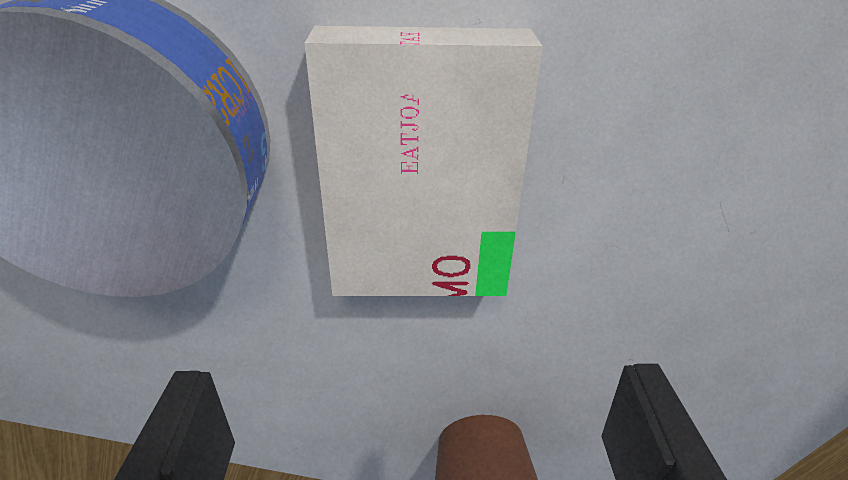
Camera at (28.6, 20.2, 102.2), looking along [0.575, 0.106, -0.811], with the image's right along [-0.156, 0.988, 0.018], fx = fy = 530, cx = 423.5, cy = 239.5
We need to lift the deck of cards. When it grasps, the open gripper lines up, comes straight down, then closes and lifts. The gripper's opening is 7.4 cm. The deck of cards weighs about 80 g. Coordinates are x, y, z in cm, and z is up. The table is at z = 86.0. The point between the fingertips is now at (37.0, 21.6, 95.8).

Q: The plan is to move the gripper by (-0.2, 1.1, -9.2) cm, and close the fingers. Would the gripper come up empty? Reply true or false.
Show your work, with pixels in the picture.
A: Open fingertips: (339, 172) and (562, 169)
Their height above the table: 0.6 cm
Way in: a finger hits the deck of cards at (337, 216).
Answer: true

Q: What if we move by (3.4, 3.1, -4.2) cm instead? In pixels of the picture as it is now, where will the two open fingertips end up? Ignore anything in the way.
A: (377, 368) and (623, 364)

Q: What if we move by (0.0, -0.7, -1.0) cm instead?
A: (202, 363) and (563, 358)

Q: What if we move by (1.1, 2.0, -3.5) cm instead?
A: (345, 327) and (627, 323)

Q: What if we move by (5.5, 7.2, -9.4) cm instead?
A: (479, 313) and (660, 310)

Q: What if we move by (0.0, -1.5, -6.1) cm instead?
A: (230, 220) and (493, 217)

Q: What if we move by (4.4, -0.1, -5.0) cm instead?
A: (274, 361) and (508, 358)
